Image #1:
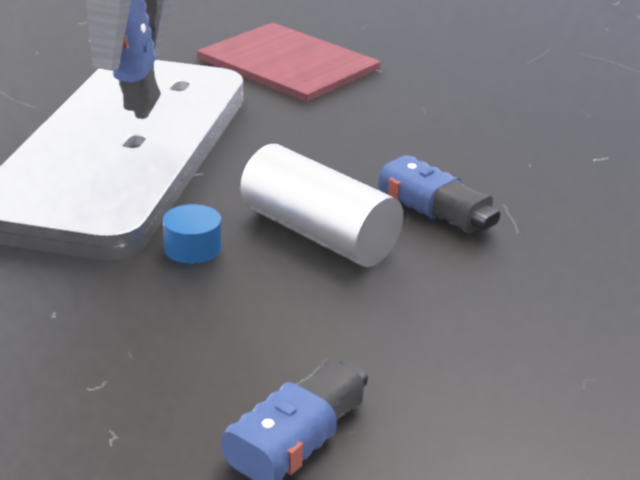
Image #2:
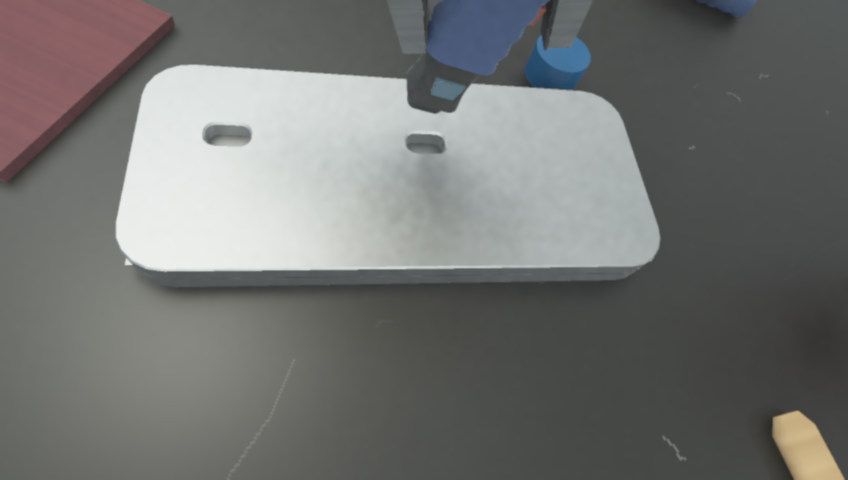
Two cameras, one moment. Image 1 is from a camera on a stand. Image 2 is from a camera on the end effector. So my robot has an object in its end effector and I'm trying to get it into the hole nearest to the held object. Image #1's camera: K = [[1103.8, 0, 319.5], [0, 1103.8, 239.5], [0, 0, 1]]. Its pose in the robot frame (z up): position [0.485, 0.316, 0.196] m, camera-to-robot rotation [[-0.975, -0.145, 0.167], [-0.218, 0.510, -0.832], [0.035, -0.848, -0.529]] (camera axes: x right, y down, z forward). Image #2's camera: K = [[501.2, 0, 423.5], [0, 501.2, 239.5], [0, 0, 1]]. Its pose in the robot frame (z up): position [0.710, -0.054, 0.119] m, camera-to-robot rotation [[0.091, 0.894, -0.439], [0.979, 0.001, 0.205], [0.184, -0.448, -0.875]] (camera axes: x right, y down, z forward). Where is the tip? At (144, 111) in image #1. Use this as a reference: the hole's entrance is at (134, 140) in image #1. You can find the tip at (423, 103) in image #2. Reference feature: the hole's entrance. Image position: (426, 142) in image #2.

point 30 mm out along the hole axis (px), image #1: (129, 64)
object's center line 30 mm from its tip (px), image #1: (129, 42)
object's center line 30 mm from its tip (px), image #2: (482, 14)
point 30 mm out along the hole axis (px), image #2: (451, 59)
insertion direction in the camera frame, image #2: [-0.18, 0.45, 0.87]
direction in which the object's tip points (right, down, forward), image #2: [-0.41, 0.39, 0.82]
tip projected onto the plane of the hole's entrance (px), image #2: (416, 131)
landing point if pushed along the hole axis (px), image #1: (146, 139)
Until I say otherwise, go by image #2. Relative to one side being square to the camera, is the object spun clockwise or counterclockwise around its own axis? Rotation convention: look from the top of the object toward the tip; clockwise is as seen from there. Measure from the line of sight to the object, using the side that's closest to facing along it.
counterclockwise
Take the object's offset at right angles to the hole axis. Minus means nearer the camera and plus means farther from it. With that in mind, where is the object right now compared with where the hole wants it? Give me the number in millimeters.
+2.7 mm
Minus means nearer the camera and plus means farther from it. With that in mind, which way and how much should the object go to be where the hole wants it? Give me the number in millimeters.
-2.7 mm
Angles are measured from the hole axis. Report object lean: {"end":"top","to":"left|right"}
{"end":"top","to":"right"}
